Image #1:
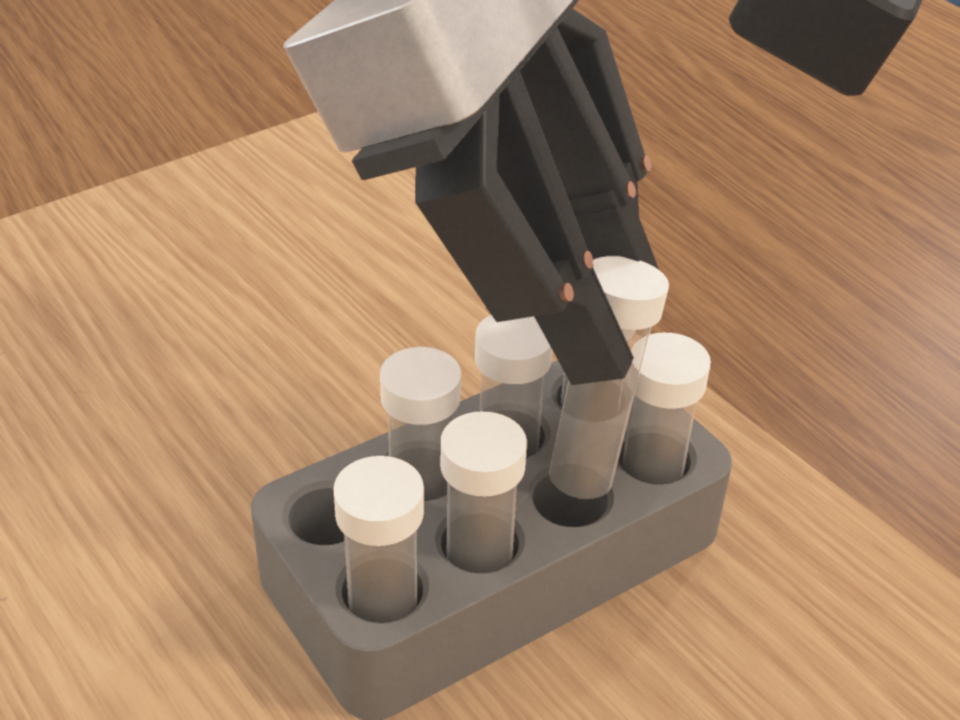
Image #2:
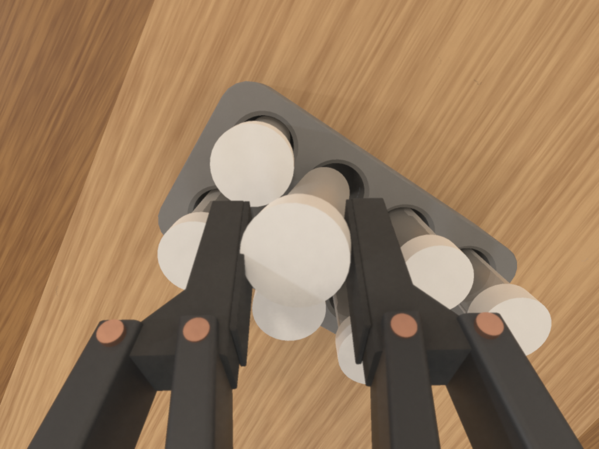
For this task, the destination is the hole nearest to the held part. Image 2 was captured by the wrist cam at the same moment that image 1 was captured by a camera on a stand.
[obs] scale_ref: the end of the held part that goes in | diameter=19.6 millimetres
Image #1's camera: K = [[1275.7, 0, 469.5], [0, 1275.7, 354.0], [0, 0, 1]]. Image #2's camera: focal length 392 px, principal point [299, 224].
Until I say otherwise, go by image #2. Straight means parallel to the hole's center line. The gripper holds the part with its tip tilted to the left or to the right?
The tip is tilted to the right.
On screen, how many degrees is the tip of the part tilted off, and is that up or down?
3°, down
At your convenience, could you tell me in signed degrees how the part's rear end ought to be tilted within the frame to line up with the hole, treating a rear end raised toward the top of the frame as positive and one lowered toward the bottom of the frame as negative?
-3°
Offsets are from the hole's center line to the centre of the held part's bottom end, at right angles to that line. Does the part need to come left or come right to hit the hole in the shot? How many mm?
Right, 5 mm
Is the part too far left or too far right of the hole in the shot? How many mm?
Left, 5 mm
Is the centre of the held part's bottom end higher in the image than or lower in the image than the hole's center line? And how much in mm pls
higher, 1 mm
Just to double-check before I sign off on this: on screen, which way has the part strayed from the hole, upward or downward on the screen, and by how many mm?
Upward, 1 mm
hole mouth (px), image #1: [570, 495]
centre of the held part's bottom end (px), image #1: [579, 480]
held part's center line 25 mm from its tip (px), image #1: [595, 414]
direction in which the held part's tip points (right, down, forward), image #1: [-0.13, 0.83, 0.55]
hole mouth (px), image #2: [335, 193]
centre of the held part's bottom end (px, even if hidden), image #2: [324, 192]
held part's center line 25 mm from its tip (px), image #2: [317, 206]
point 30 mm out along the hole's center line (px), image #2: [344, 216]
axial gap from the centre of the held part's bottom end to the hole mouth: 3 mm
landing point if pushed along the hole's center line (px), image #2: [323, 190]
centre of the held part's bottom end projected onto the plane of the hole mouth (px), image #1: [579, 485]
